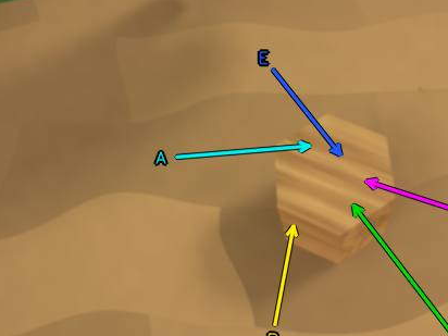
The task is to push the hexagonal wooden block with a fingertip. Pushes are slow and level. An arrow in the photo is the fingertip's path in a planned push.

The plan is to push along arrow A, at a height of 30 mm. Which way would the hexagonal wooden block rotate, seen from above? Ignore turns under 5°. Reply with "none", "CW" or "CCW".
CW
